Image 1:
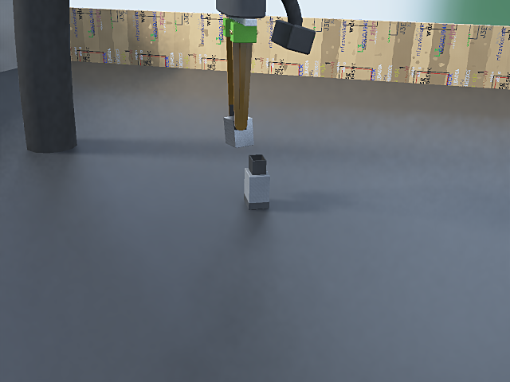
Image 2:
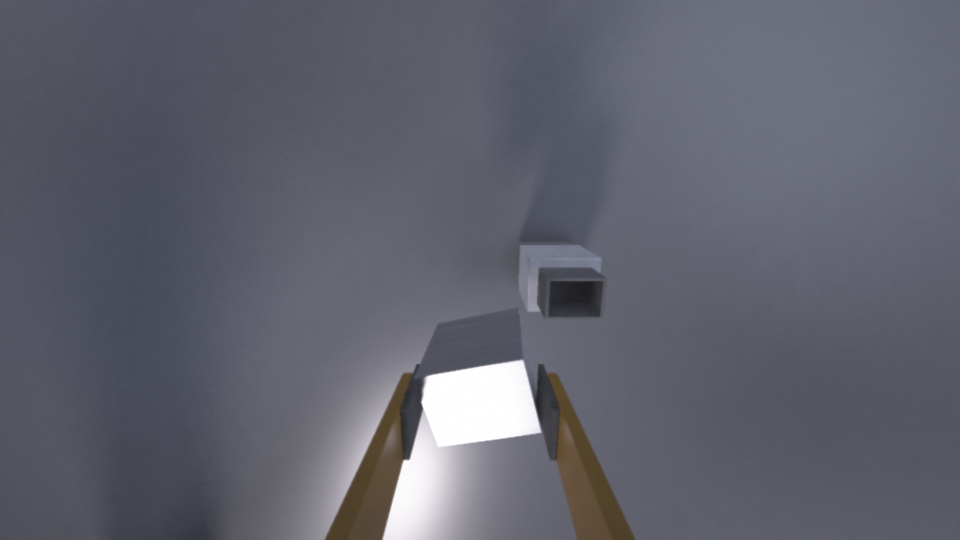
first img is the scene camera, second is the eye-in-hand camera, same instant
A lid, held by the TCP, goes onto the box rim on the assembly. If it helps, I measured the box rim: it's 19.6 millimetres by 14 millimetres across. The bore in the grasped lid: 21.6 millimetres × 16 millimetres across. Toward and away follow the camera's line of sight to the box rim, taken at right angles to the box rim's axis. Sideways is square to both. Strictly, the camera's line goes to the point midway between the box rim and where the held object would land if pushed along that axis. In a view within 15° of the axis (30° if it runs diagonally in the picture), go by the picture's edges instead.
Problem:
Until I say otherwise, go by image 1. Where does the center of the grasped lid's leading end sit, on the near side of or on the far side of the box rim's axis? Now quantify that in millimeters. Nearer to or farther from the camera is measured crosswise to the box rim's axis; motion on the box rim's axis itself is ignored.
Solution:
far side, 26.2 mm
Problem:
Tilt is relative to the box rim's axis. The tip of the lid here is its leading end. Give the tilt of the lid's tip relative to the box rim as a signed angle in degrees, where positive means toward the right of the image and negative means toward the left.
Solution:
+5°
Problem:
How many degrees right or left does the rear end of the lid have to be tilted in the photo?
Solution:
5° right.
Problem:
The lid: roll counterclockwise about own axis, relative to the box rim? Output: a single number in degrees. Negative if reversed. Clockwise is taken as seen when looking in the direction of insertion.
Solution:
14
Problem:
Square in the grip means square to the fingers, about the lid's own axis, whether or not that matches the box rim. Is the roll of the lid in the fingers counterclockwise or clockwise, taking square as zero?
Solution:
counterclockwise
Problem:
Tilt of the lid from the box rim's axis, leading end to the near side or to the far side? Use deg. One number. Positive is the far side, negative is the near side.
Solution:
-4
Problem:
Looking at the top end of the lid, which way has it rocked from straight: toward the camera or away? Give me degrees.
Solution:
Away from the camera, 4°
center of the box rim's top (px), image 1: [257, 157]
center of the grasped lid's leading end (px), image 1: [239, 144]
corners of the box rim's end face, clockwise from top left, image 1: [248, 154], [262, 154], [266, 160], [252, 161]
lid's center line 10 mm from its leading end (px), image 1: [238, 134]
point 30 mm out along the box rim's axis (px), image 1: [258, 128]
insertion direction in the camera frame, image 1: [-0.02, 0.93, 0.38]
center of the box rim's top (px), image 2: [575, 299]
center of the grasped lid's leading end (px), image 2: [485, 343]
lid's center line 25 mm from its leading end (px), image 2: [479, 397]
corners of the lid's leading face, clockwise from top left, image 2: [438, 323], [519, 306], [533, 364], [455, 377]
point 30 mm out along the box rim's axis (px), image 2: [611, 340]
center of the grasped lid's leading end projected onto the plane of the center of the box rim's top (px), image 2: [485, 336]
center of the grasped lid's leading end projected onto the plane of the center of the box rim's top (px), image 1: [239, 149]
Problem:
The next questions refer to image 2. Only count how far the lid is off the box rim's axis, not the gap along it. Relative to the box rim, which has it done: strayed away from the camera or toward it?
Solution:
away
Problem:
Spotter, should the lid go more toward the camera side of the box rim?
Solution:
Yes
